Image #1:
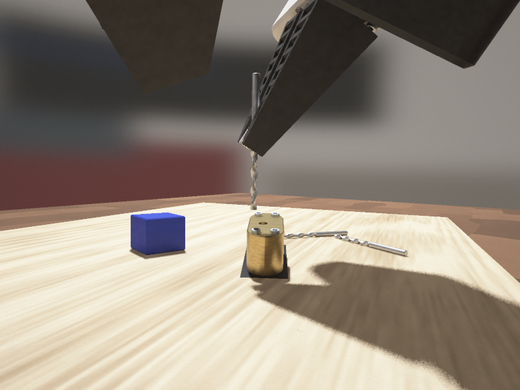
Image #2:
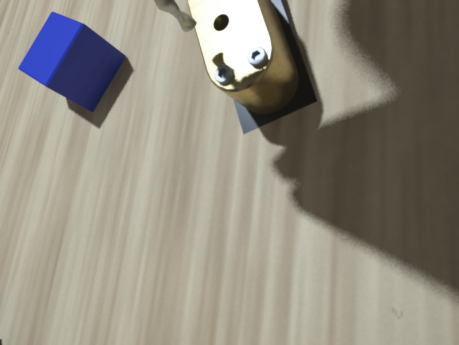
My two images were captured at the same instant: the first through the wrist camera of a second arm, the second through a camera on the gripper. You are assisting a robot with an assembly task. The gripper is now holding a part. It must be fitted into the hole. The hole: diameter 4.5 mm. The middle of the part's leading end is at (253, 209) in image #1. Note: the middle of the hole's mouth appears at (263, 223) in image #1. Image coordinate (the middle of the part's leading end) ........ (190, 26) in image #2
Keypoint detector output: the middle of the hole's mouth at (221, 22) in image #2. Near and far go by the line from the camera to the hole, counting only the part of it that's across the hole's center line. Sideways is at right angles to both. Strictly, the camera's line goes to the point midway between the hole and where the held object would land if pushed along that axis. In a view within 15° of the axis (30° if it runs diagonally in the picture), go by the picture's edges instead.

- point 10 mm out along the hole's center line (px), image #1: (263, 203)
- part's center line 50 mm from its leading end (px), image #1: (255, 102)
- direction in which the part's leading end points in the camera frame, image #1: [-0.03, 0.98, 0.21]
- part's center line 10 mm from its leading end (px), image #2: (164, 2)
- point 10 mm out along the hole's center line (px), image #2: (199, 0)
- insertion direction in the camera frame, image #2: [0.45, 0.14, 0.88]
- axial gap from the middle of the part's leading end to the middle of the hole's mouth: 7.8 mm
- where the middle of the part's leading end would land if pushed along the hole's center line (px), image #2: (207, 42)
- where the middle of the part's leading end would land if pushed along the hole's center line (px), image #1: (253, 224)
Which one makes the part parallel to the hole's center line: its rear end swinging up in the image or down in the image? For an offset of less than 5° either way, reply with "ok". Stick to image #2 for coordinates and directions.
ok
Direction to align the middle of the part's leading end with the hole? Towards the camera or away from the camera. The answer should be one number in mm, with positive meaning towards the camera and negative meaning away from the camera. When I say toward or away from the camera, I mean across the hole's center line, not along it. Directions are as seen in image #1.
-2.8
